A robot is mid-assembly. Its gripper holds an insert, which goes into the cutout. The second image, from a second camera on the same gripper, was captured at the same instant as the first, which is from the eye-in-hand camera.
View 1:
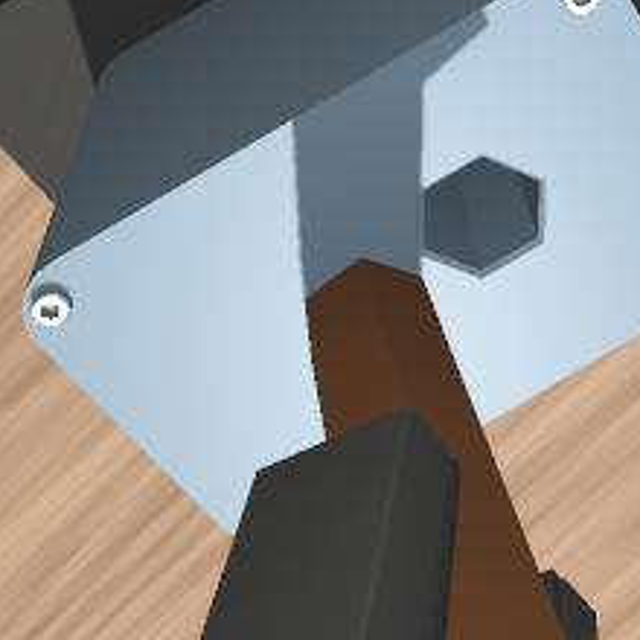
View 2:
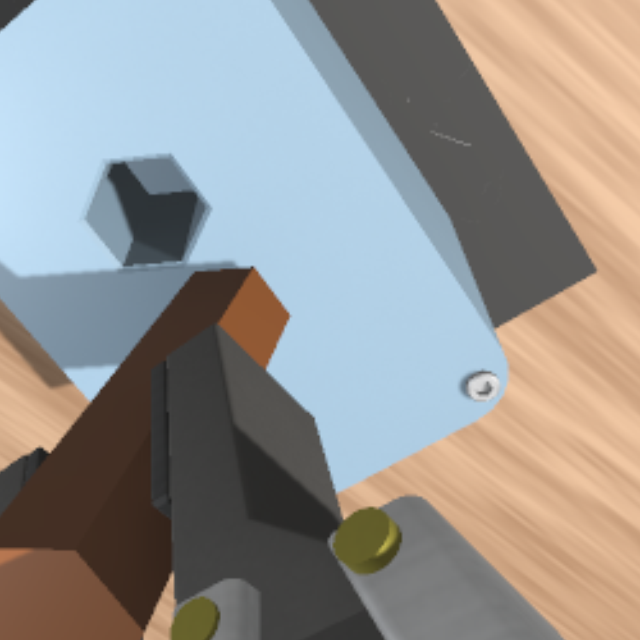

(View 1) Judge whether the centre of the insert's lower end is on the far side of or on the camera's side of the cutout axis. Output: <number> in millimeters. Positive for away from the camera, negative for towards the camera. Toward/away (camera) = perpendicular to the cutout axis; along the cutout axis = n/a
+10

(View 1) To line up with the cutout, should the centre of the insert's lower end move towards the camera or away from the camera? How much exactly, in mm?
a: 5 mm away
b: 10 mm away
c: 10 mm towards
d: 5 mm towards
c

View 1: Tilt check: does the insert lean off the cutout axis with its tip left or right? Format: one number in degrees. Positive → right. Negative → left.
-6

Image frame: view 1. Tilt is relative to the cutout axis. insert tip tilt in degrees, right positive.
-6

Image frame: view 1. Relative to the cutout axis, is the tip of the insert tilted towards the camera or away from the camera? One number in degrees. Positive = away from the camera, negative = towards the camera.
+8

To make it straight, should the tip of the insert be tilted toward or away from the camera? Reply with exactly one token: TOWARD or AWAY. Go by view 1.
TOWARD

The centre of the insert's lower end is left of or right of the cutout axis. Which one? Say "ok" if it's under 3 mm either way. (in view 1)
left

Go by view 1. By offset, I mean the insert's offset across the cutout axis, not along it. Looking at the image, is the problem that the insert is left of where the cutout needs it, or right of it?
It's left of it.

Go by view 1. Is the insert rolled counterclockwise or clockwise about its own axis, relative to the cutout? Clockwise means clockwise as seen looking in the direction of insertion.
counterclockwise

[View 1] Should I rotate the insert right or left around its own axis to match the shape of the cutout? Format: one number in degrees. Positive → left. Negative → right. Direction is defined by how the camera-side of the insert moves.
-3
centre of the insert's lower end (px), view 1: (367, 318)
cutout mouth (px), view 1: (482, 217)
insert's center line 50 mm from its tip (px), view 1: (440, 577)
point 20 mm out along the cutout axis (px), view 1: (505, 308)
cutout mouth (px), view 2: (144, 215)
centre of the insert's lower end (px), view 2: (230, 319)
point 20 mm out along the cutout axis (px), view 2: (126, 263)
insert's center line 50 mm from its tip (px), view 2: (141, 466)
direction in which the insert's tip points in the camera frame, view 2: [0.29, -0.44, 0.85]
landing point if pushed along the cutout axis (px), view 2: (232, 308)
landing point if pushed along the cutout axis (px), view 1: (365, 299)

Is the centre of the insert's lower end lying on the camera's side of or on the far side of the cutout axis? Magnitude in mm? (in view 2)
far side, 12 mm
